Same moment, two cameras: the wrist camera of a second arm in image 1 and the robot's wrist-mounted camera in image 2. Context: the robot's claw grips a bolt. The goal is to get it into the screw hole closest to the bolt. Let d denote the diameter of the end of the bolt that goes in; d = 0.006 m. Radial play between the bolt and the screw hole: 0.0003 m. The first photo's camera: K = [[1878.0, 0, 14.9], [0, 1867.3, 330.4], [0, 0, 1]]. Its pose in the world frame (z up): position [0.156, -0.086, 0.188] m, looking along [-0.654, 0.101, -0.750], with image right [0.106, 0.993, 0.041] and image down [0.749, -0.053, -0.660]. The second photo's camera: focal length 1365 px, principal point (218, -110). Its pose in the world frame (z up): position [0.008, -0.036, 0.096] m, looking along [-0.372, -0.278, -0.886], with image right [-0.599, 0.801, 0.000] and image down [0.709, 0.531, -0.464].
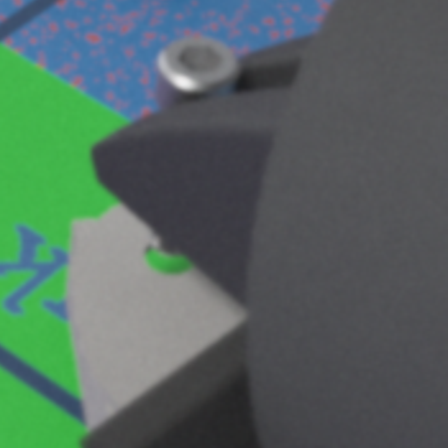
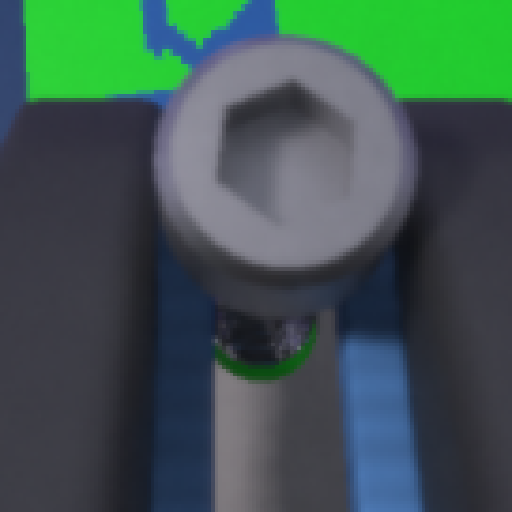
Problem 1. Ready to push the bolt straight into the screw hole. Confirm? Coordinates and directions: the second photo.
Yes. It's lined up and straight, so guide it straight in.
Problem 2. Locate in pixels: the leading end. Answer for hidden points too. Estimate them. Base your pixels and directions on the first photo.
(172, 242)
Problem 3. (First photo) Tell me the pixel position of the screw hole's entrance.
(169, 256)
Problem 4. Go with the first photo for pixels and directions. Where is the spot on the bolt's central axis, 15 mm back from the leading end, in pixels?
(185, 154)
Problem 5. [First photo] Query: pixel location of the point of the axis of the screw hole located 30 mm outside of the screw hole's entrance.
(197, 76)
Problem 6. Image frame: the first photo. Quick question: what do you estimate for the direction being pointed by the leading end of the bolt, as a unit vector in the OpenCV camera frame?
[-0.04, 0.66, 0.75]
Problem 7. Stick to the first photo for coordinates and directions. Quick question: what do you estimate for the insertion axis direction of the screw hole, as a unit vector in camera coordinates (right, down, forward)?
[-0.04, 0.66, 0.75]
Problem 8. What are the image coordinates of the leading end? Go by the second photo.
(260, 312)
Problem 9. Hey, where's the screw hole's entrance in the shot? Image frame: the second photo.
(260, 321)
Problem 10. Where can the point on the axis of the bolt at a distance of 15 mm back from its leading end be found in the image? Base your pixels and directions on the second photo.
(270, 249)
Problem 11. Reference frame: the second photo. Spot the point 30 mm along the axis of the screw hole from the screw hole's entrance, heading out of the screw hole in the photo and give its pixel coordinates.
(282, 170)
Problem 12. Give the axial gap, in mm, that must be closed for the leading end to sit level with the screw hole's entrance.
2.7 mm
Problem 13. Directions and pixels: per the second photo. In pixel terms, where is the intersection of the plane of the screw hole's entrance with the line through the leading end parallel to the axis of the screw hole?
(258, 322)
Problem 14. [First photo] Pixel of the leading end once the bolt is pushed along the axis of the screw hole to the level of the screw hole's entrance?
(169, 256)
